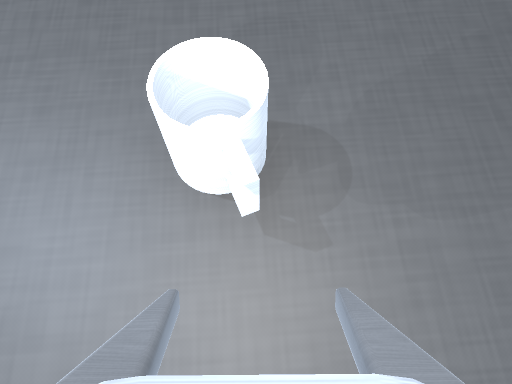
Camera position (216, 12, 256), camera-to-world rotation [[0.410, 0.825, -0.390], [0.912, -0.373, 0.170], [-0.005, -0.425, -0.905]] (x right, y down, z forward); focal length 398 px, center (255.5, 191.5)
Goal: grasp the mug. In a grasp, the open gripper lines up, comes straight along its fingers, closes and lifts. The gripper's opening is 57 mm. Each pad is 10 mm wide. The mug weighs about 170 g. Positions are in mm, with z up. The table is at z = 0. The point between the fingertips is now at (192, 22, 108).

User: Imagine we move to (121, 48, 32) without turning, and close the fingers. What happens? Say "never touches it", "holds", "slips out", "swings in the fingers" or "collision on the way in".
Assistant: holds

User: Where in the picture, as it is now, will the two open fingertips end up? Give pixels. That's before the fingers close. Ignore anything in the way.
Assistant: (201, 196) and (293, 196)

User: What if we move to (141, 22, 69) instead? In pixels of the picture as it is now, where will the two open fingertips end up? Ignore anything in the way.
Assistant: (159, 219) and (272, 218)

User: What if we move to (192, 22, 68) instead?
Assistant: (194, 315) and (320, 314)

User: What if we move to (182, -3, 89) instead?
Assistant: (121, 310) and (261, 309)

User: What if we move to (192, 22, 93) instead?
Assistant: (186, 306) and (328, 305)
